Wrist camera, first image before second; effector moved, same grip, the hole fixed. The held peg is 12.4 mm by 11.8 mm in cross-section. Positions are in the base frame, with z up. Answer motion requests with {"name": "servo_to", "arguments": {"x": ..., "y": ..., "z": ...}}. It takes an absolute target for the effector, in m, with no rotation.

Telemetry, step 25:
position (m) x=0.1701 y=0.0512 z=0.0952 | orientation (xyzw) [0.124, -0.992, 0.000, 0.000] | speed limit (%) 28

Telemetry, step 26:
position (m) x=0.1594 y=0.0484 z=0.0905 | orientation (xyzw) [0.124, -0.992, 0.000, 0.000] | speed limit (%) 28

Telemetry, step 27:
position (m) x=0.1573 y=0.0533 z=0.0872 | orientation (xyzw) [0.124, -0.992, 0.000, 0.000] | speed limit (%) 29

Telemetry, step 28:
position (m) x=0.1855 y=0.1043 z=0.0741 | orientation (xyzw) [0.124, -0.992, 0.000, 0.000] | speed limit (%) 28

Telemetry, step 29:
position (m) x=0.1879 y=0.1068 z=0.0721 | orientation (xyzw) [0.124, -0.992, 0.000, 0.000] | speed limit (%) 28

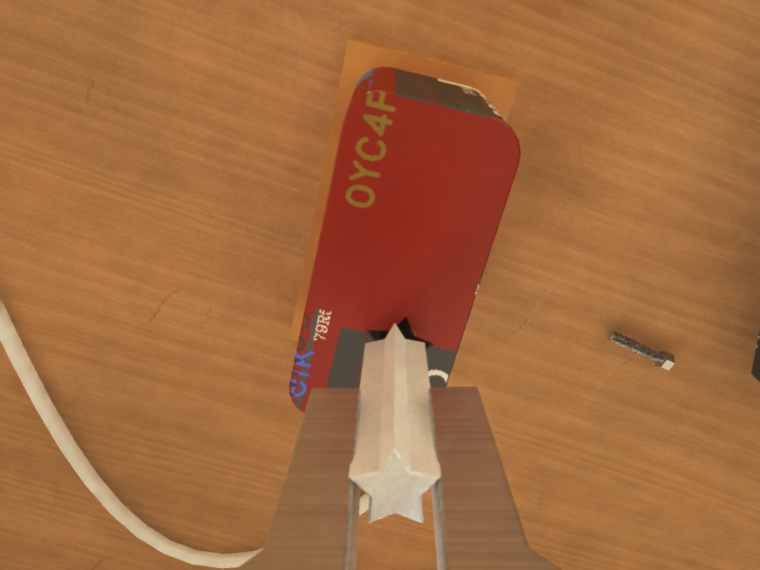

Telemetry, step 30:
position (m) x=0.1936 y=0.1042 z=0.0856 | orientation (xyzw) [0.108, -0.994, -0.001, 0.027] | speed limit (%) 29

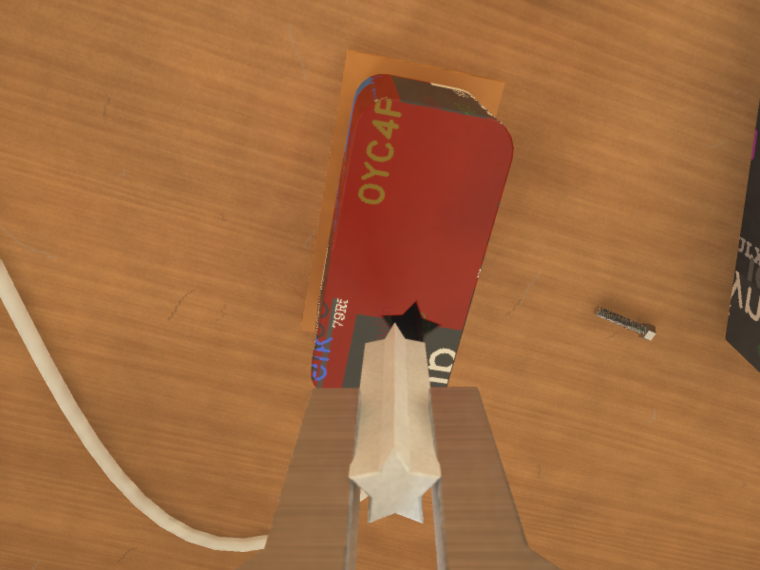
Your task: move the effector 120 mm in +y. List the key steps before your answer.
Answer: Now at x=0.1936 y=0.1042 z=0.0856
Move by x=0.0000 y=0.1200 z=0.0000
x: 0.1936 + 0.0000 = 0.1936
y: 0.1042 + 0.1200 = 0.2242
z: 0.0856 + 0.0000 = 0.0856
Final answer: {"name": "servo_to", "arguments": {"x": 0.1936, "y": 0.2242, "z": 0.0856}}
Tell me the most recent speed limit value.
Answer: 29%
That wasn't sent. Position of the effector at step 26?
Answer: x=0.1594 y=0.0484 z=0.0905
